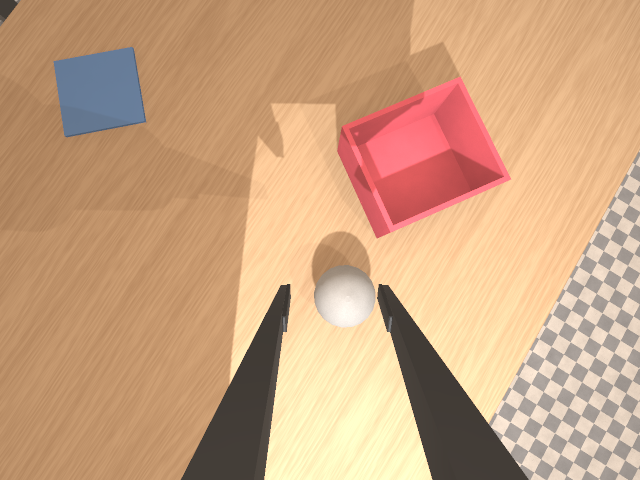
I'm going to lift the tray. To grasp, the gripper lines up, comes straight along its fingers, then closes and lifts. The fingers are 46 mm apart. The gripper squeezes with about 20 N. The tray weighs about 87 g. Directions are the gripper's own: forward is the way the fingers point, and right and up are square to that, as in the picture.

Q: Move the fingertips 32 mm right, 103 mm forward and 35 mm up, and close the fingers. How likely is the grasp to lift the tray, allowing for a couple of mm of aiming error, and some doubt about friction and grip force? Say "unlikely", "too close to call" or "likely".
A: likely
